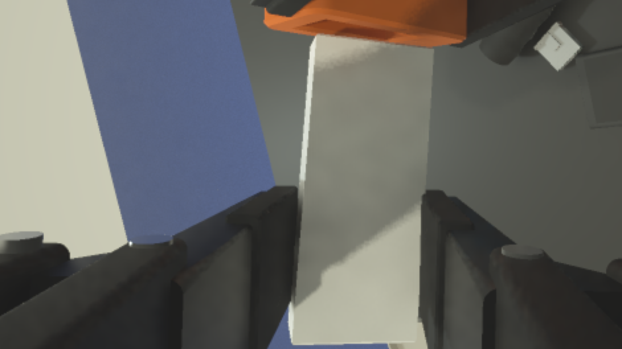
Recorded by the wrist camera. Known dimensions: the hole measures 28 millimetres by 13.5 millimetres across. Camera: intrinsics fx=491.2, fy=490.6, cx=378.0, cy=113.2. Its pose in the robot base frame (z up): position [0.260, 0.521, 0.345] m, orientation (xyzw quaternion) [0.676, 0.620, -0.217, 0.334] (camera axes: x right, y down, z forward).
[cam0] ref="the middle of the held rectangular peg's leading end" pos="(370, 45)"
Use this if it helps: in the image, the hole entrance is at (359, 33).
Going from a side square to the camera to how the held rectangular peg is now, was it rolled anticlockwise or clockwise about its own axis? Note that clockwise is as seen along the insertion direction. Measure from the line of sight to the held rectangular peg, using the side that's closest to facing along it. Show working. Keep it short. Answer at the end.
Across its leading end, its midline runs from (315, 39) to (422, 51)
Square to the camera, that would run from (315, 41) to (425, 49)
So it's rolled about 12° clockwise
=> Clockwise
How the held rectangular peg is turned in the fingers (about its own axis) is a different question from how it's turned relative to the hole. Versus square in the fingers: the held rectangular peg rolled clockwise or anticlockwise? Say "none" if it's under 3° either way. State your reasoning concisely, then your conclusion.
Across its leading end, its midline runs from (315, 39) to (422, 51)
Square in the fingers, that would run from (315, 41) to (425, 49)
So it's rolled about 13° clockwise
=> Clockwise
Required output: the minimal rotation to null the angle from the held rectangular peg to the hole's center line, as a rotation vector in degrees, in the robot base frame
[0, 4, -1]
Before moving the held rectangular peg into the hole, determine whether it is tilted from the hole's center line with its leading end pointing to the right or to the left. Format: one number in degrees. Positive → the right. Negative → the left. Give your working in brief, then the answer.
Leading end at (370, 45)
50 mm back along its center line: (355, 255)
If it were straight, that would be at (364, 252)
The difference has a component of 8.9 px to the left
At about 4.21 px/mm, that's 8.9 / 4.21 = 2.1 mm
Its back end leans asin(2.1 / 50) = 2° that way, so its leading end points to the right
=> 2
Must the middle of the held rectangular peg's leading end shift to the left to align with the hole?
Yes
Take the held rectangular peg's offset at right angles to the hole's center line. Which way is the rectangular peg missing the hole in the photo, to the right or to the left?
It's missing it to the right.
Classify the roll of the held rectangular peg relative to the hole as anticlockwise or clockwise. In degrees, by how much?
26° anticlockwise
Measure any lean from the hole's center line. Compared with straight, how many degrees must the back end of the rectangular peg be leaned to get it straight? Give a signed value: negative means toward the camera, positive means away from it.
+3°
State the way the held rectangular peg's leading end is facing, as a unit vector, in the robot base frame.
[-0.96, 0.00, -0.29]
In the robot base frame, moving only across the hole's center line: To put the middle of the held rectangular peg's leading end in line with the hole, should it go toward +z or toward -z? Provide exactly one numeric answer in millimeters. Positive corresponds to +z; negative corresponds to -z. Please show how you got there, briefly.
Move to the right ≈ -2.7 mm, along [0.17, 0.67, -0.72]
Move away from the viewer ≈ 1.4 mm, along [0.13, -0.74, -0.66]
z: -2.7 × -0.72 + 1.4 × -0.66 = 1.0 mm
=> 1.0
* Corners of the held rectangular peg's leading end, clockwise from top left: (318, 33), (431, 47), (415, 56), (313, 44)
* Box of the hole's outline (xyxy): [295, 20, 420, 43]
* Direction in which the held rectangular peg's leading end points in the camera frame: [0.07, -0.99, 0.08]
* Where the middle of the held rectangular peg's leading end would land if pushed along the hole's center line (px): (371, 32)
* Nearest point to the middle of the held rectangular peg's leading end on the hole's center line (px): (359, 46)
